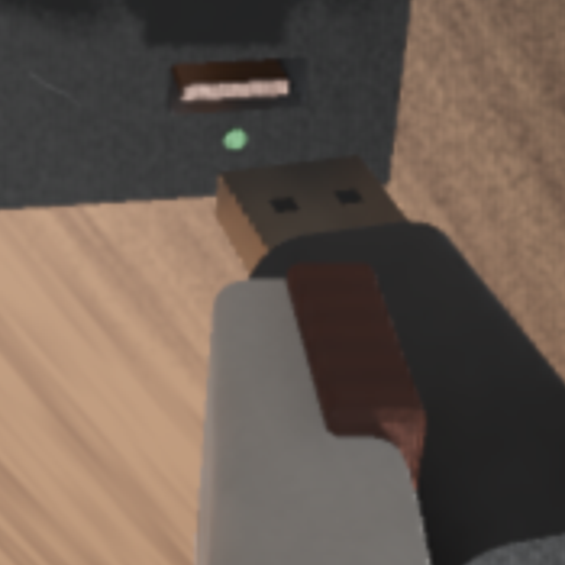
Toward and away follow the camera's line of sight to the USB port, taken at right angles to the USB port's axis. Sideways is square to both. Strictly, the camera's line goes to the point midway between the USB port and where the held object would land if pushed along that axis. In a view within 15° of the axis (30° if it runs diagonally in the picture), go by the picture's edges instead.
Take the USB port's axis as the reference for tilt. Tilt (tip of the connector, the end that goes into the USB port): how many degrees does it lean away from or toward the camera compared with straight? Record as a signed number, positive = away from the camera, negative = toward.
-4°

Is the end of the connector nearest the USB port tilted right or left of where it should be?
left
